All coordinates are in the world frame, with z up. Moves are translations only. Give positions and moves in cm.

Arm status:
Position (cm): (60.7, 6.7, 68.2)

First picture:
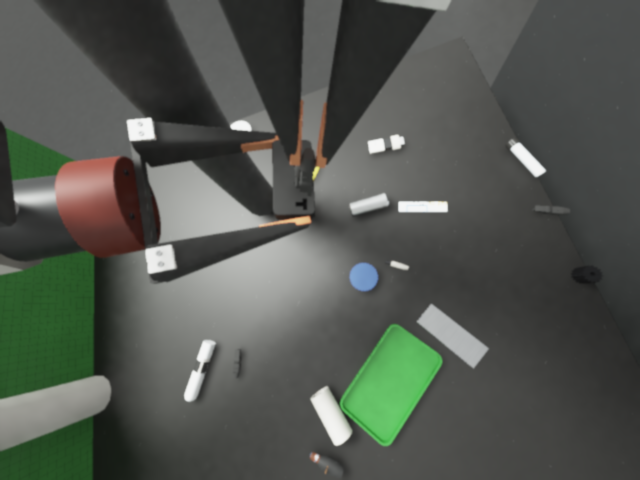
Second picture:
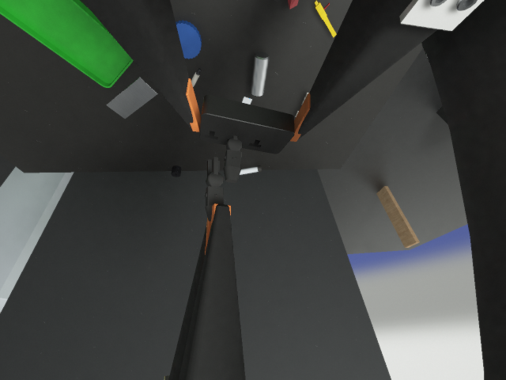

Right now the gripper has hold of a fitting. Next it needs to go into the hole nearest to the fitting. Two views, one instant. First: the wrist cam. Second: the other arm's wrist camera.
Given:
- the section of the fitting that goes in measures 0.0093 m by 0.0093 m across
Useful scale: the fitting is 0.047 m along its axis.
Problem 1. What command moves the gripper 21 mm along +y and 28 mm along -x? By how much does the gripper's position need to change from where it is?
(-2.8, 2.1, 0.0)
